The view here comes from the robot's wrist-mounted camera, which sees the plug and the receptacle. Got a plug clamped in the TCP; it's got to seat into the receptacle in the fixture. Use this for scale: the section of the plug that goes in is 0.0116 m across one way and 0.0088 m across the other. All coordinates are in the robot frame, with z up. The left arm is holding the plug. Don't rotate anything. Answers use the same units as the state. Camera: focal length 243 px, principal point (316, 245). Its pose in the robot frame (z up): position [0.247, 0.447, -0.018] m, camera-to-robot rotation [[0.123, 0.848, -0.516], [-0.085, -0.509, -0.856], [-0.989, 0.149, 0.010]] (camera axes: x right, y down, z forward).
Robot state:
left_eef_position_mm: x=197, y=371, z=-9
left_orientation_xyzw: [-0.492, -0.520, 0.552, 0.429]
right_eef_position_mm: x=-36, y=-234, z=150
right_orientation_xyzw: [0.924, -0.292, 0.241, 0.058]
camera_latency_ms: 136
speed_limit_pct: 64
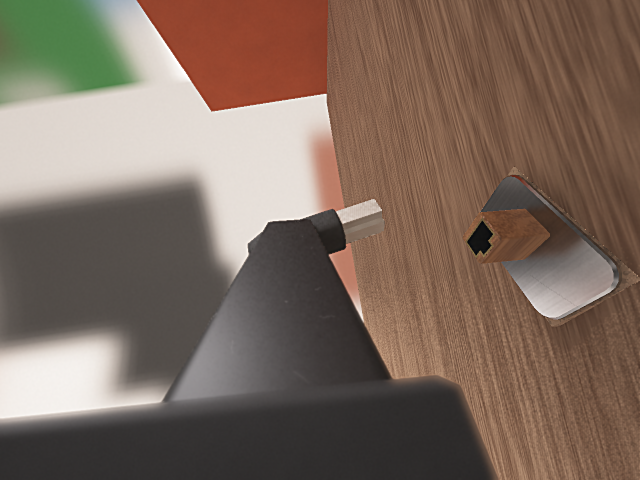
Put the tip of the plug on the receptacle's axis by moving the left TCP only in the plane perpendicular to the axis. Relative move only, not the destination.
x=11, y=-4, z=1

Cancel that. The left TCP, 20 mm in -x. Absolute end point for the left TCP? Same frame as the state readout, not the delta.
x=177, y=371, z=-9

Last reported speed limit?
64%
